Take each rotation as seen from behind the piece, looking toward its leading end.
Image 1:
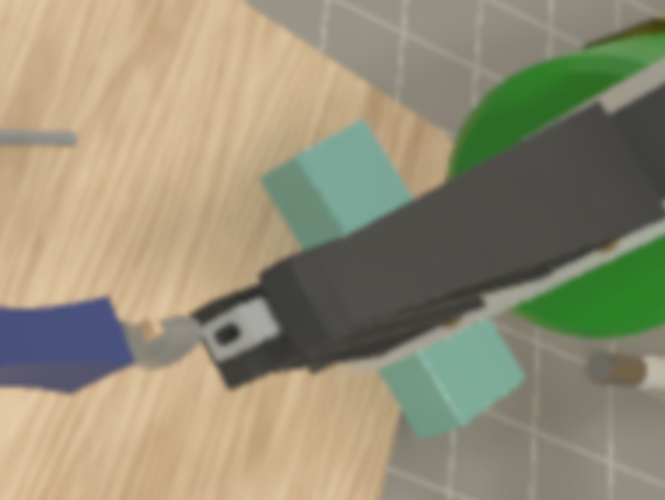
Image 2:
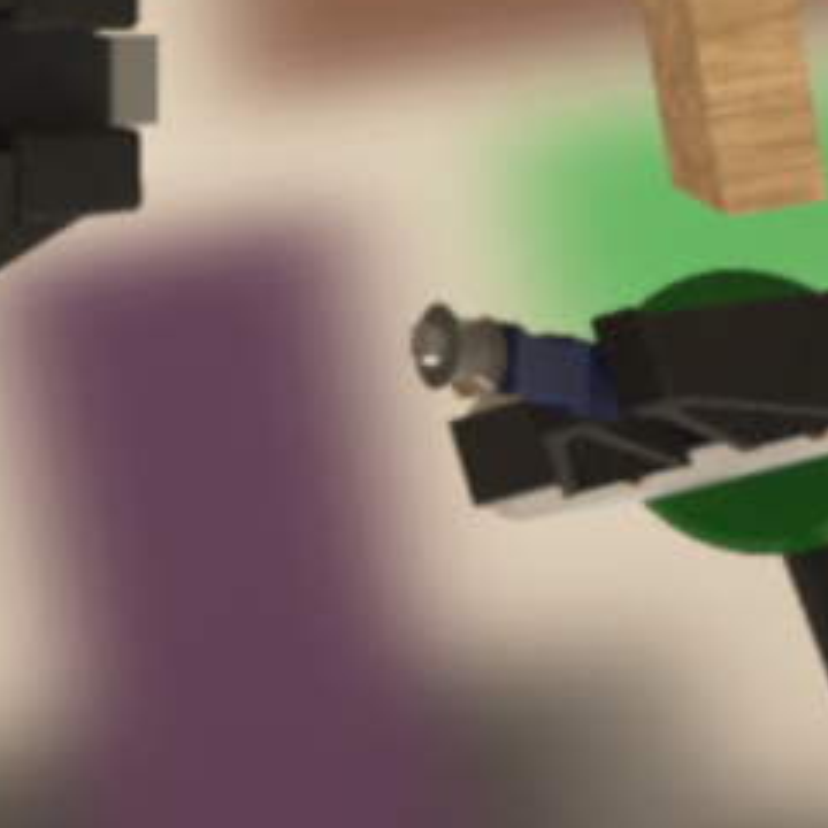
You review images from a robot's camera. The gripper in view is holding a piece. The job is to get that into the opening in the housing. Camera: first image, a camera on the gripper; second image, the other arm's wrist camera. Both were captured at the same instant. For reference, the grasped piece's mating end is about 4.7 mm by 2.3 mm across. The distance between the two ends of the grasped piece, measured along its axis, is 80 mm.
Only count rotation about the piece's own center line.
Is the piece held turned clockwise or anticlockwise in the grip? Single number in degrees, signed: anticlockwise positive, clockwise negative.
22
